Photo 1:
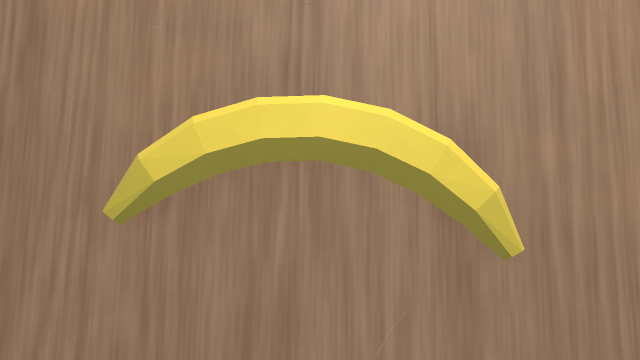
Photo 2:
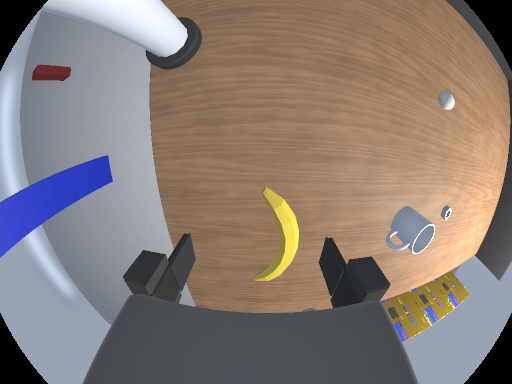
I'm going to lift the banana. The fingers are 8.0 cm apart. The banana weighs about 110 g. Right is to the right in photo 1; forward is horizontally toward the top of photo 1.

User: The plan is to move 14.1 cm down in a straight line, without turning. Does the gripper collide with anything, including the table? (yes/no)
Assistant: no
